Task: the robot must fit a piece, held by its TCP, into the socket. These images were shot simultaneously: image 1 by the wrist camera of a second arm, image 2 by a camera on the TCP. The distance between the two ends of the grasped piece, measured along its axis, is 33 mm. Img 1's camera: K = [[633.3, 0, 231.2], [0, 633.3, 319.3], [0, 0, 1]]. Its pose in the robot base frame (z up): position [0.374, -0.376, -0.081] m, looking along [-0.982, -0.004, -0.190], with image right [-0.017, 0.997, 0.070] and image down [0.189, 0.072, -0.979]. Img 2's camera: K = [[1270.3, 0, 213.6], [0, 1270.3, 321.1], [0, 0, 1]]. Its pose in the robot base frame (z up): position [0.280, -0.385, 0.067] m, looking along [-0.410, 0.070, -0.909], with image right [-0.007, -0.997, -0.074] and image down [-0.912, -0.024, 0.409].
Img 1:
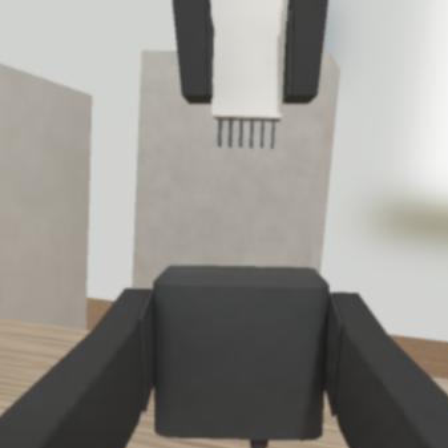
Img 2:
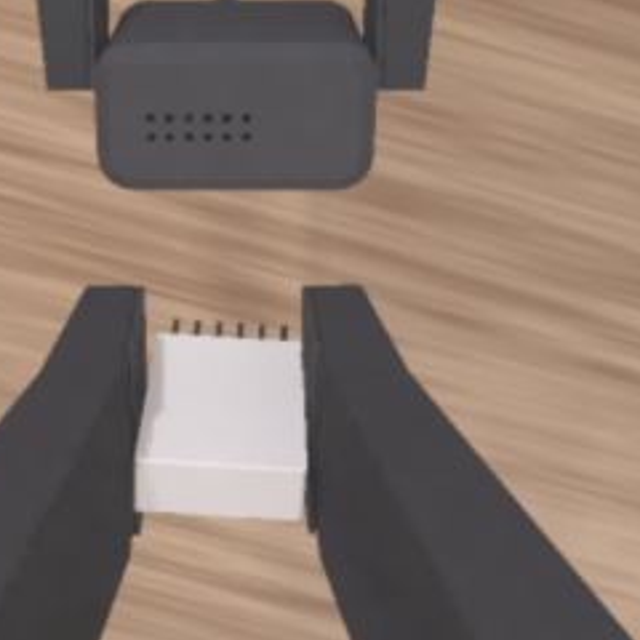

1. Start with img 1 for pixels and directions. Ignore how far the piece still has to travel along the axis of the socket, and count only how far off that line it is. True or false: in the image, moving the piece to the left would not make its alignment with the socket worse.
False

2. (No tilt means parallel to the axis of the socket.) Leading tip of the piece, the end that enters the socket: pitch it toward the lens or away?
Away

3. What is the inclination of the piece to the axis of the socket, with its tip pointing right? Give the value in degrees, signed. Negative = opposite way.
-1

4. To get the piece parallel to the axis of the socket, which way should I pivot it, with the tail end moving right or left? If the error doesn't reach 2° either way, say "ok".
ok

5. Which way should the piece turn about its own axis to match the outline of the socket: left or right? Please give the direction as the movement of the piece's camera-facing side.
right

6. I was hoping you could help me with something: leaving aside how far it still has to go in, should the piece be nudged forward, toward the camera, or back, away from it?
forward

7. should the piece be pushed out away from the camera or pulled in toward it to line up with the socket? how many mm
pulled in toward the camera, 18 mm
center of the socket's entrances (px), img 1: (263, 270)
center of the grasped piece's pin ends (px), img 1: (245, 147)
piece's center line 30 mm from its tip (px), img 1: (251, 14)
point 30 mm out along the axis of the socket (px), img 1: (267, 128)
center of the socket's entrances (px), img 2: (198, 128)
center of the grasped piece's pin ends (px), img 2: (229, 334)
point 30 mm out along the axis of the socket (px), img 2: (189, 198)
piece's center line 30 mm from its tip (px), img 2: (220, 474)
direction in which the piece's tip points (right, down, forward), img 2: [0.04, -0.45, 0.89]
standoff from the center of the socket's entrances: 27 mm
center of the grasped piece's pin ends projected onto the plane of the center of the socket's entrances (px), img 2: (231, 253)
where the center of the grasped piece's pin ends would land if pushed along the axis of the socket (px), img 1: (243, 261)

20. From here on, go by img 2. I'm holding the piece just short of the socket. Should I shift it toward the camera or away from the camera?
I should shift it toward the camera.

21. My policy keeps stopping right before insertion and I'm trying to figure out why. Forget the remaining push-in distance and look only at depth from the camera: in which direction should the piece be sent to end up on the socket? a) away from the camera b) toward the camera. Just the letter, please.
b
